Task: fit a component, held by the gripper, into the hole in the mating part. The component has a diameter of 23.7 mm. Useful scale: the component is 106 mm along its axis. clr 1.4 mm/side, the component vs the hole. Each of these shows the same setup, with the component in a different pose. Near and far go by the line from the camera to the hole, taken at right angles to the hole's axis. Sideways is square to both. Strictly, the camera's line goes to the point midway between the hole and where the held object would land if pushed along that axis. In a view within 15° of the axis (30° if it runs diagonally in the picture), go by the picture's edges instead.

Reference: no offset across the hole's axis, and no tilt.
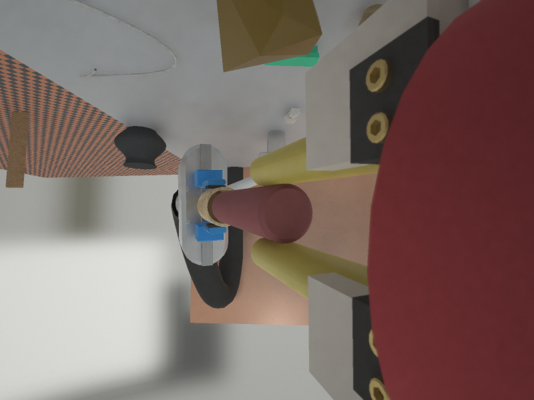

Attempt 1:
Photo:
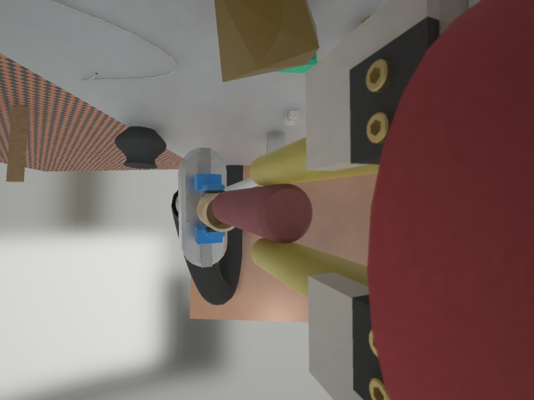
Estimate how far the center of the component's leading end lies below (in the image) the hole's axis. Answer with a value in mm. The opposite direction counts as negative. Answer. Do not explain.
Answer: -5

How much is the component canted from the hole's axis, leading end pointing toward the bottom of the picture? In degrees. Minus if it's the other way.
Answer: +1

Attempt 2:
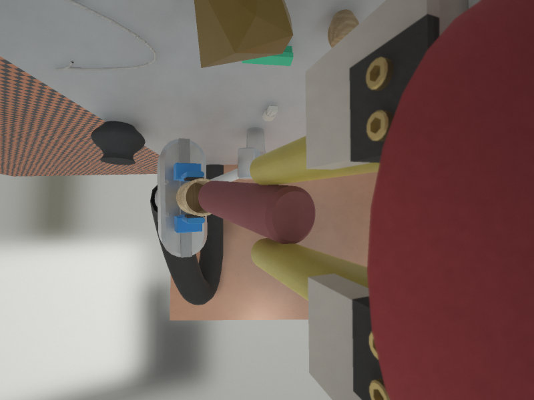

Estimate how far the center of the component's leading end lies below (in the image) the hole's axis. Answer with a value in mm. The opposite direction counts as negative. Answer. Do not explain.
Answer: 0

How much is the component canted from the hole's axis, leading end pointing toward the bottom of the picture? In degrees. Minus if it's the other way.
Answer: -5

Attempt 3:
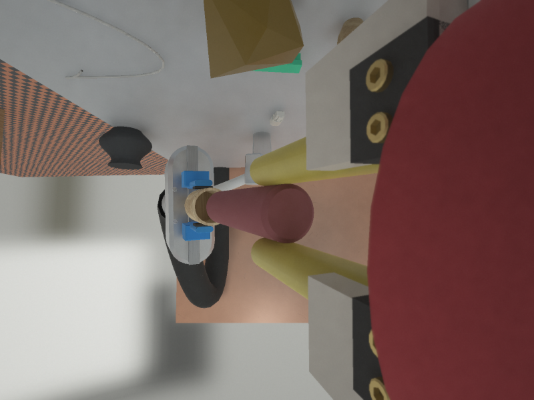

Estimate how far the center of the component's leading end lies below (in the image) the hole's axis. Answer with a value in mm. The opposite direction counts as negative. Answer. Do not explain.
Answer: 0

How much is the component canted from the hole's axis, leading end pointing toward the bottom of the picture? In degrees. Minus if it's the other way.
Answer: 0

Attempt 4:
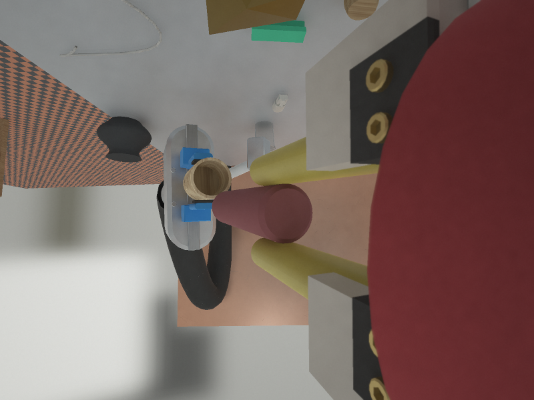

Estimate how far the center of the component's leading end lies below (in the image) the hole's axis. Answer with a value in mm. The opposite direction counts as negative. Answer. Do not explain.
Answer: +22

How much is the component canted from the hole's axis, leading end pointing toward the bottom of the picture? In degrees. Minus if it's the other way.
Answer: -2

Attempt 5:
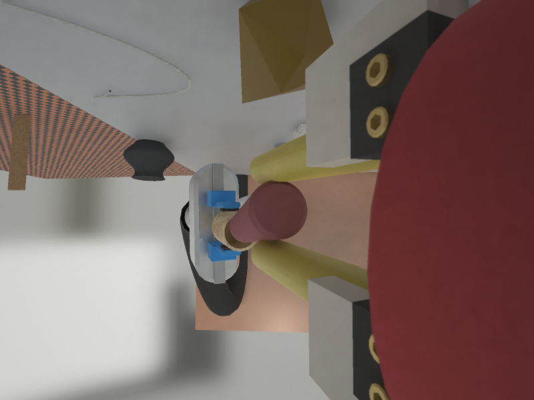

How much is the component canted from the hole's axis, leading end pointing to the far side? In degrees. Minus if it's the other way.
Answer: +12

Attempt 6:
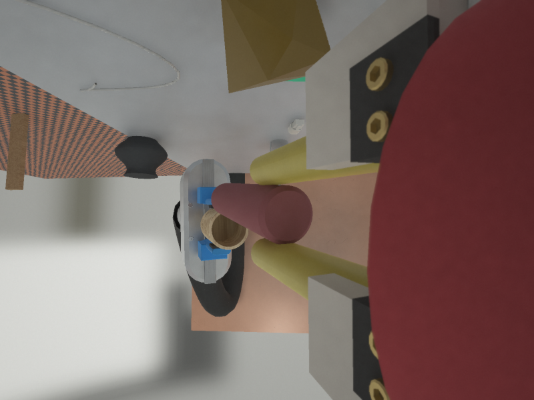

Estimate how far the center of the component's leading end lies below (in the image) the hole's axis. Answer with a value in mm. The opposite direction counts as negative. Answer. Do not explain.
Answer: -23

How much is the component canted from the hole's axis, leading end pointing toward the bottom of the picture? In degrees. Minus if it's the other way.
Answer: -4

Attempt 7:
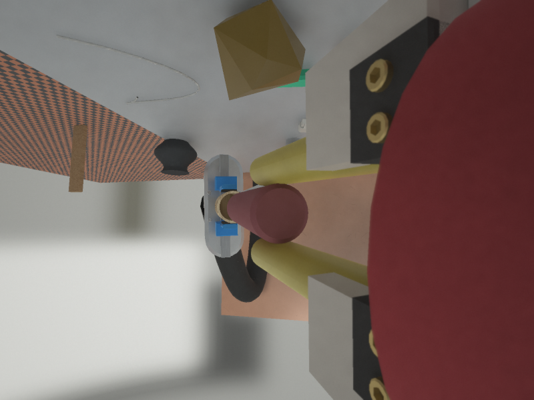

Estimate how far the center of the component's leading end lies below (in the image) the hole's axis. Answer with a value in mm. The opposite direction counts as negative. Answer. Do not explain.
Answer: 0

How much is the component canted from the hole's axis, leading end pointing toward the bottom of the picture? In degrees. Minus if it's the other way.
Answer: 0
